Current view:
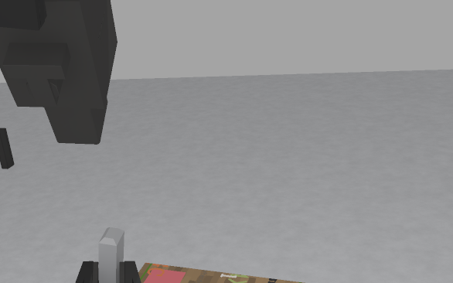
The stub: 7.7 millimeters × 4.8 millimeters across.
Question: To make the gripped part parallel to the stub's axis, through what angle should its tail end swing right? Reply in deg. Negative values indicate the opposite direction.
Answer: 9

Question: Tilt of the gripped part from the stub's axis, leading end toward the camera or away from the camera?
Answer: away

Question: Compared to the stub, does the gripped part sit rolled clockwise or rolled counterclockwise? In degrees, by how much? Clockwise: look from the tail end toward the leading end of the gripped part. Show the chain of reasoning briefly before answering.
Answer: Across its leading end, its midline runs from [62, 121] to [104, 122]
Matched to the stub, that would run from [62, 119] to [103, 124]
So it's rolled about 5° counterclockwise
So: counterclockwise, 5 degrees

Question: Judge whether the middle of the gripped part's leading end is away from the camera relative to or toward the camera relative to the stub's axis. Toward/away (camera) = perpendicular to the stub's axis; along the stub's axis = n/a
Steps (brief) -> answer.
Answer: Leading end at [83, 121], stub at [111, 232]
Gap along the axis ≈ 28.8 mm
Pushed straight on, it lands at [84, 227]
Its miss has a component of 5.3 px away from the camera
Scale that way ≈ 2.0 px/mm
Offset = 5.3 / 2.0 = 2.6 mm
So: away

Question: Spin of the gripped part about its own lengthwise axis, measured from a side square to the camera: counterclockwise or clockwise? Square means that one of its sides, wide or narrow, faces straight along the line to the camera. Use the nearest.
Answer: clockwise

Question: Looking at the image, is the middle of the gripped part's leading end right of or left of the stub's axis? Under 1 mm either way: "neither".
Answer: left

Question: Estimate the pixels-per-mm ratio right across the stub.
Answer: 3.9

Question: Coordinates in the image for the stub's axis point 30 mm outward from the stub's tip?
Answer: [113, 121]

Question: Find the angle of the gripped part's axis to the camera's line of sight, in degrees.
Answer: 40 degrees
